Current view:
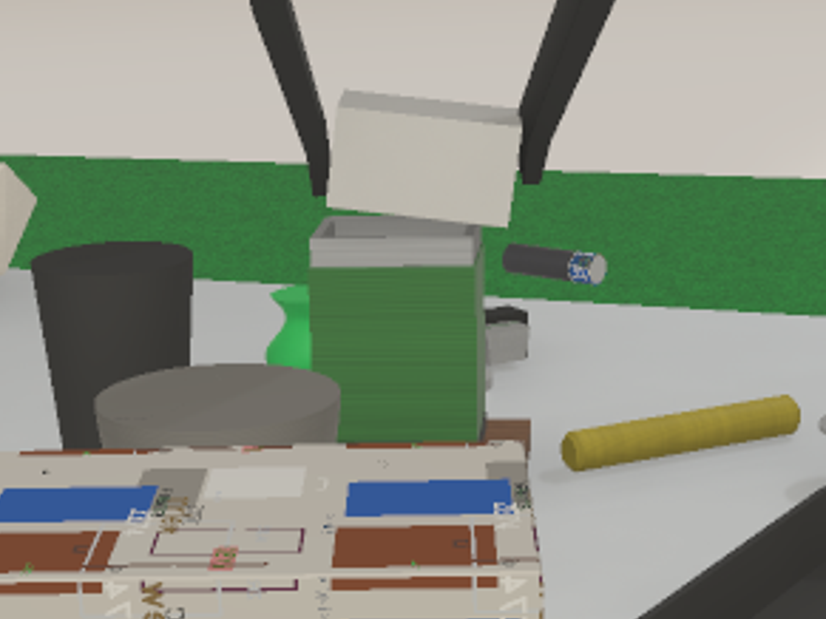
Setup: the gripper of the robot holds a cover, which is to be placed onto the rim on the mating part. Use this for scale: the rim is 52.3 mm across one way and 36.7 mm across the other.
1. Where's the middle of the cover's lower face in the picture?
(417, 205)

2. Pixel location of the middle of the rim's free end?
(396, 226)

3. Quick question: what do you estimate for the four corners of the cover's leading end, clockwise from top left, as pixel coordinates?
(333, 184), (505, 204), (507, 228), (325, 207)

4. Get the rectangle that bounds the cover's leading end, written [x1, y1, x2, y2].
[325, 184, 507, 228]

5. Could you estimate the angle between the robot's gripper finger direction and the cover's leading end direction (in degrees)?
27°

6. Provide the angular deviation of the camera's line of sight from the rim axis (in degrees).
79°

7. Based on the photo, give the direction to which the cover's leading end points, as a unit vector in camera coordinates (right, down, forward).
[-0.09, 0.93, 0.35]

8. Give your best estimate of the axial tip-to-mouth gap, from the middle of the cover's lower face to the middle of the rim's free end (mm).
6.7 mm

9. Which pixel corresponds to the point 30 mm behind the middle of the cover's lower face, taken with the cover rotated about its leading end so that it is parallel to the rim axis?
(415, 112)

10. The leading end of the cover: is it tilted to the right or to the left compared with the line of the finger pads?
left

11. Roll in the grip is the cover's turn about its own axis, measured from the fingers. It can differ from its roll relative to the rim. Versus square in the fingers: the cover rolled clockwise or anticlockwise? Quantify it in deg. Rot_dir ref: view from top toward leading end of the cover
clockwise, 8°

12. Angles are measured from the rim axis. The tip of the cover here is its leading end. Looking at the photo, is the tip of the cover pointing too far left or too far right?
It's pointing too far left.

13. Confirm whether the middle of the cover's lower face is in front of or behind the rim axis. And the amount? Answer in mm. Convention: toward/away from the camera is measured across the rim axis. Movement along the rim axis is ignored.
Hard to tell from this view: somewhere between 4.0 mm in front and 16.0 mm behind. I'd look again from closer, or from another side.

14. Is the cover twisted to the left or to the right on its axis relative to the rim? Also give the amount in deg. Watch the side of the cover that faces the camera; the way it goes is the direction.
right, 5°

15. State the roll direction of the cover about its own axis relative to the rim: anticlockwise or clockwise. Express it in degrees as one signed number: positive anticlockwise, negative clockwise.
5
